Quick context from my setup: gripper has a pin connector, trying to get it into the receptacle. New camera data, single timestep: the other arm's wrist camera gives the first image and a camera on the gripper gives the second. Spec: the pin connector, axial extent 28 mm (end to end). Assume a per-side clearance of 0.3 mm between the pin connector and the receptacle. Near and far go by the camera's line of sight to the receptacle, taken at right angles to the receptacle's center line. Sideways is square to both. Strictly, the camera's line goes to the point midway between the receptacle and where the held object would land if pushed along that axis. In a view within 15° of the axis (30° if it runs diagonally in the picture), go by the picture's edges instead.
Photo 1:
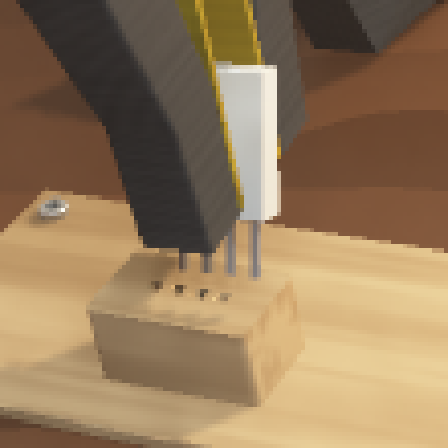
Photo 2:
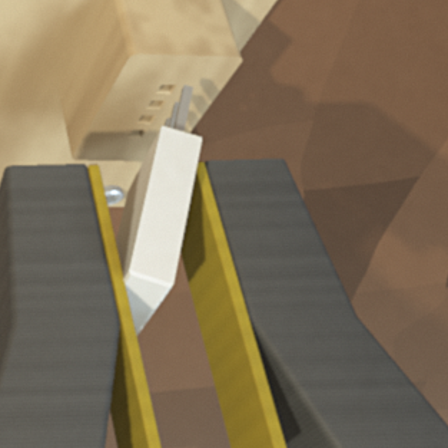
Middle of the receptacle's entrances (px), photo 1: [188, 291]
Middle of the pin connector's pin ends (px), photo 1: [219, 273]
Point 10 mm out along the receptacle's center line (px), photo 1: [173, 229]
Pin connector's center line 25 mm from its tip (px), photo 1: [217, 85]
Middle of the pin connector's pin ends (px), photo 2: [174, 113]
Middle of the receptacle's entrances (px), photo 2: [151, 112]
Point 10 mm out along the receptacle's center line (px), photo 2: [168, 179]
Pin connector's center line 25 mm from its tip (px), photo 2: [136, 288]
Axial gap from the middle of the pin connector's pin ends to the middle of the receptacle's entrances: 4 mm
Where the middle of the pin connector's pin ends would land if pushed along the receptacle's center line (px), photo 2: [167, 87]
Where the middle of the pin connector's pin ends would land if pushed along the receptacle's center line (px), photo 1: [225, 297]
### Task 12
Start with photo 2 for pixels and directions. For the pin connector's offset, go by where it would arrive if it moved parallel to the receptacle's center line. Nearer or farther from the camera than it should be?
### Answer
nearer
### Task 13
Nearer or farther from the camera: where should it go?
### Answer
farther
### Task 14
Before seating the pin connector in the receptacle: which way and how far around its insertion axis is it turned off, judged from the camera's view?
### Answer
counterclockwise 5.0°
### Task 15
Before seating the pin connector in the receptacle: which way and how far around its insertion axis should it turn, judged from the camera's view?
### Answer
clockwise 5.0°
